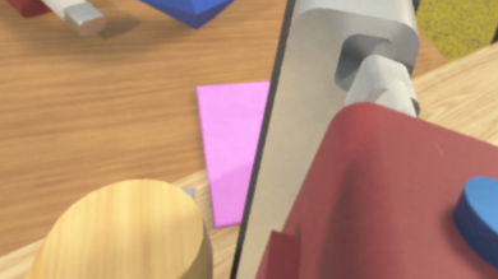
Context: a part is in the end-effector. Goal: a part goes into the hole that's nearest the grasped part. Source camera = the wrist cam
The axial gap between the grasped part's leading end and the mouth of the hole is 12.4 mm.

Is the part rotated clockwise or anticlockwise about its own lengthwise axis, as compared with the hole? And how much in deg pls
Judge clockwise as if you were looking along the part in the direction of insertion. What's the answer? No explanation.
11° clockwise

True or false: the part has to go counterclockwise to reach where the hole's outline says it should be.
True.

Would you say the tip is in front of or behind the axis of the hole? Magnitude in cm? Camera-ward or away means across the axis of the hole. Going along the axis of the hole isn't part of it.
0.16 cm in front

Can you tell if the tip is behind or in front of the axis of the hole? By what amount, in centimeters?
0.16 cm in front

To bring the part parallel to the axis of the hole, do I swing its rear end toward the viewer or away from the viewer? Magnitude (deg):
14° away

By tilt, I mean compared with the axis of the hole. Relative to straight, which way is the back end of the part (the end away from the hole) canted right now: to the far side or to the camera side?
Camera side

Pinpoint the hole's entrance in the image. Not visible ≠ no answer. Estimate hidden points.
(364, 65)

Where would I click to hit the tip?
(375, 87)

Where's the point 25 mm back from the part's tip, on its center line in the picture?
(385, 136)

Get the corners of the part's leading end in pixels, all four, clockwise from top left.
(367, 51), (409, 67), (384, 122), (342, 107)

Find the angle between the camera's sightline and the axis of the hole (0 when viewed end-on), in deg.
37

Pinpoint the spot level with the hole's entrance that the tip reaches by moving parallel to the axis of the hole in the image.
(374, 59)

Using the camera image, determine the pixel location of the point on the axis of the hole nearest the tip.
(365, 93)
